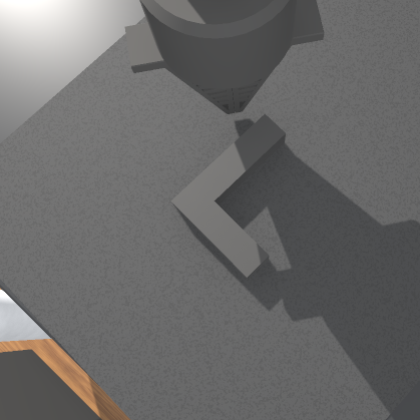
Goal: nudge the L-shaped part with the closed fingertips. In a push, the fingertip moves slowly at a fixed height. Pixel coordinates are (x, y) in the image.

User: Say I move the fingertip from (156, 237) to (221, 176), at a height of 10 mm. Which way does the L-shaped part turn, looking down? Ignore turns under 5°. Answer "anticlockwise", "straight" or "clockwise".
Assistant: clockwise
